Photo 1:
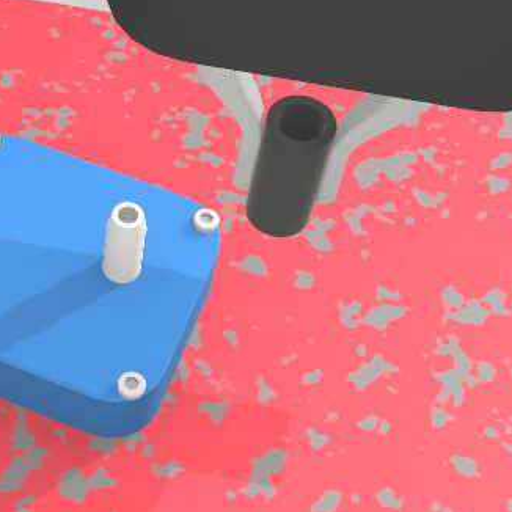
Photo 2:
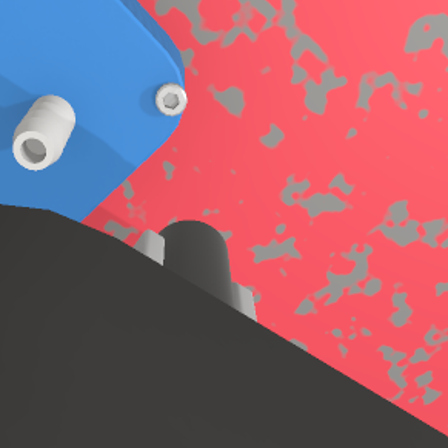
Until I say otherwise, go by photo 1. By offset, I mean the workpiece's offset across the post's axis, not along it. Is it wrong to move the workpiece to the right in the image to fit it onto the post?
Yes
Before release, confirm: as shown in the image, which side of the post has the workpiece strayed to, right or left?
Right
